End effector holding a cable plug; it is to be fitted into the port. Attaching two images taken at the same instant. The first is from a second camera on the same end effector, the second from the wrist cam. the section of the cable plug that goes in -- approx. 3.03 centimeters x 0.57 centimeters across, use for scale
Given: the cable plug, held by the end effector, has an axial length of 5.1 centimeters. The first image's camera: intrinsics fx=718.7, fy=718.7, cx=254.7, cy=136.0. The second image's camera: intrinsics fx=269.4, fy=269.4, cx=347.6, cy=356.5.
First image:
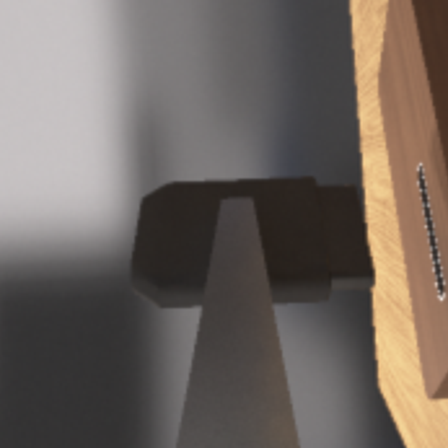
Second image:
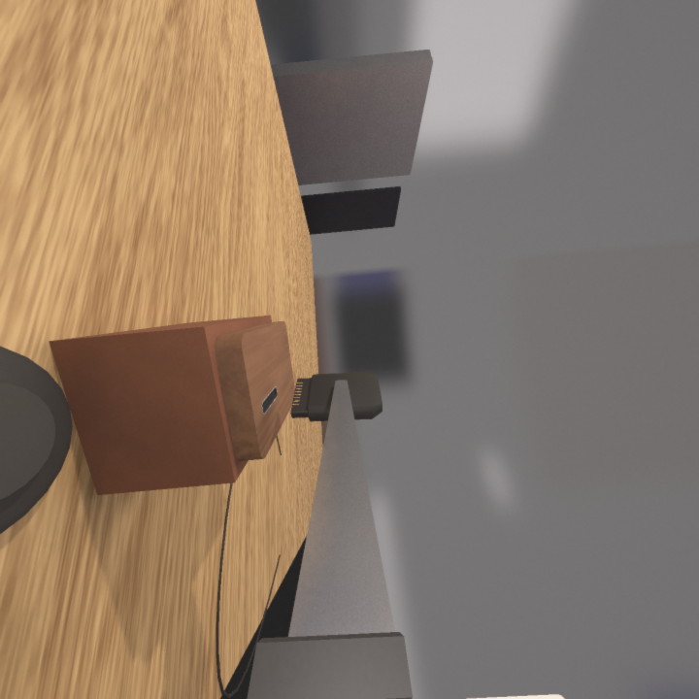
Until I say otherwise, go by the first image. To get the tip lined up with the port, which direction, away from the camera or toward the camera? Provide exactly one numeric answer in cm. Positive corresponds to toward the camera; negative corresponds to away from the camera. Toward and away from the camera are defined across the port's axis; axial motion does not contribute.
0.00

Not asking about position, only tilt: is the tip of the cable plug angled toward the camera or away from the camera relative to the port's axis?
away

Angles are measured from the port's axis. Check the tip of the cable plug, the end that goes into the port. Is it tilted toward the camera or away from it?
Away from it

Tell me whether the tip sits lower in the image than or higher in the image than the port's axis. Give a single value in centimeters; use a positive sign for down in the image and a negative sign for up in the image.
0.00

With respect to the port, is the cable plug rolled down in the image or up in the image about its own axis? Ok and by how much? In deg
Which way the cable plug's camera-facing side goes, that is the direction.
up, 23 degrees
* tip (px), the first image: [364, 233]
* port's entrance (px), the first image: [430, 228]
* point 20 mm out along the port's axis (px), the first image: [340, 234]
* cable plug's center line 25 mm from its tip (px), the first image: [252, 237]
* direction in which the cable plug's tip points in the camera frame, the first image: [1.00, -0.04, 0.01]
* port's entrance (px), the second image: [270, 399]
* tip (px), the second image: [294, 397]
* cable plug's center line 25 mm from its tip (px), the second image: [336, 395]
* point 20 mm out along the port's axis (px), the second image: [303, 396]
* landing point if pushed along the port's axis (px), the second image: [270, 399]
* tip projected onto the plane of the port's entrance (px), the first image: [430, 228]
